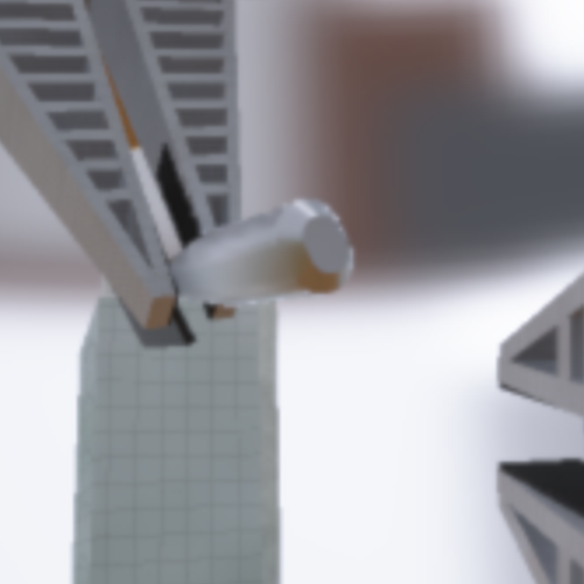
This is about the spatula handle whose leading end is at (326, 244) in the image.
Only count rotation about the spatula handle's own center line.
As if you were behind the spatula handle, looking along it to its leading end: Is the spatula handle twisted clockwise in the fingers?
yes
